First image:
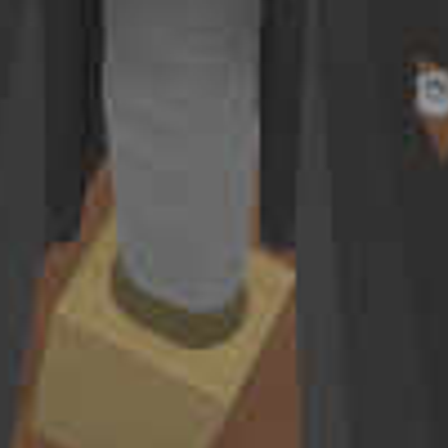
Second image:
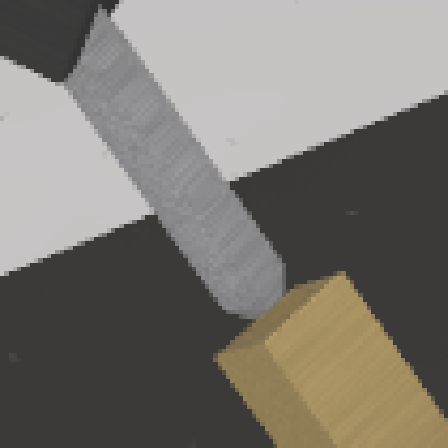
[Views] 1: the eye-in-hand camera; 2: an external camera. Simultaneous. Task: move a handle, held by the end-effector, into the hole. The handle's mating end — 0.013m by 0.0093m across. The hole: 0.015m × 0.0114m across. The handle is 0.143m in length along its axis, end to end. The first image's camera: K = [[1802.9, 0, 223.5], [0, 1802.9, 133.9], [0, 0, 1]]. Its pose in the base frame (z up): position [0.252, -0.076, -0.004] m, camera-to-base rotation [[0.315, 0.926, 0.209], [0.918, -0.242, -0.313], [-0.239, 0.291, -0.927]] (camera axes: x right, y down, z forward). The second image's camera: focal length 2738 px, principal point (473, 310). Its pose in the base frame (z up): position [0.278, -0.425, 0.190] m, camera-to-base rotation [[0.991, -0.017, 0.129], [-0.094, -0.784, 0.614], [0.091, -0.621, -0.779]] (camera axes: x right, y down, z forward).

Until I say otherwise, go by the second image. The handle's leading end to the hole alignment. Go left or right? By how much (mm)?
Right, 0.7 mm
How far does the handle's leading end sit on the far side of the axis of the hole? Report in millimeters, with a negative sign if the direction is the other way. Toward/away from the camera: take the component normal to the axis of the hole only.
0.5
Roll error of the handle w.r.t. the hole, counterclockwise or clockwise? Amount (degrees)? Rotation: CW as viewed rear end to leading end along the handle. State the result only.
0 deg
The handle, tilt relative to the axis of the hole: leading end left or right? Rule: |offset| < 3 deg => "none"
none
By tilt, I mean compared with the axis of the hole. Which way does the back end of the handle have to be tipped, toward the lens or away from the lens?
Away from the lens
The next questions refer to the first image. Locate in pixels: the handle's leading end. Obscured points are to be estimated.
(183, 271)
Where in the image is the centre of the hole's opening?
(179, 289)
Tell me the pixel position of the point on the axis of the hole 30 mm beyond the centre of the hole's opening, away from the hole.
(228, 154)
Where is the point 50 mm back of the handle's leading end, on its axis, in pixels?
(182, 63)
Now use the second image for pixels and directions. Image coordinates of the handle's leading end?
(265, 304)
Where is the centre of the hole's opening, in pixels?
(278, 314)
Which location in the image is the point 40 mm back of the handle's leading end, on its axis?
(131, 113)
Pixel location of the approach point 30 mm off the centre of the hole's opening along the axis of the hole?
(174, 167)
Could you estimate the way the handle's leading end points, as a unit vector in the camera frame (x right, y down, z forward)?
[0.51, 0.76, 0.40]
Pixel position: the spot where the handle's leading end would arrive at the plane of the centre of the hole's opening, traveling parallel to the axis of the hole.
(274, 316)
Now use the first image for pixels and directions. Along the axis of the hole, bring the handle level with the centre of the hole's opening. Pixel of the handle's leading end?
(179, 281)
